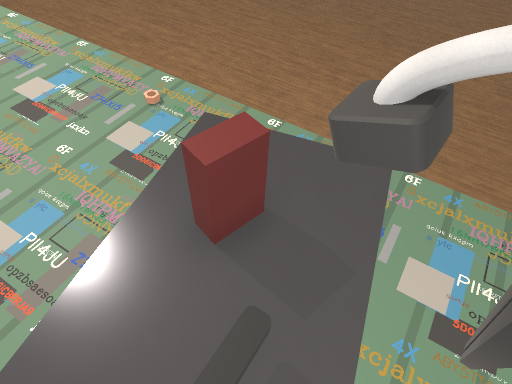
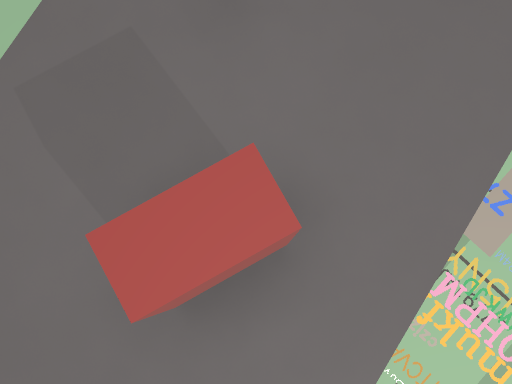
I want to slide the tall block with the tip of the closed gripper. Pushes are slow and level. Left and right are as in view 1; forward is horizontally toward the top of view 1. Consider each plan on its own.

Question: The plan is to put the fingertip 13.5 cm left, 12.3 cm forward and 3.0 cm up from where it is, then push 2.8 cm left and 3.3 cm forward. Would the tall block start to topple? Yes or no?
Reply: Yes

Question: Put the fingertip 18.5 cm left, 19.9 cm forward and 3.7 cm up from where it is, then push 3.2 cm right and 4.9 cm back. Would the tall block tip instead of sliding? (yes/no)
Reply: yes

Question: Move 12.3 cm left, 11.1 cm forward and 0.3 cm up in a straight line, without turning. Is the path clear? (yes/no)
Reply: yes

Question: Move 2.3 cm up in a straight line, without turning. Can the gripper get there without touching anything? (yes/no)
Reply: yes
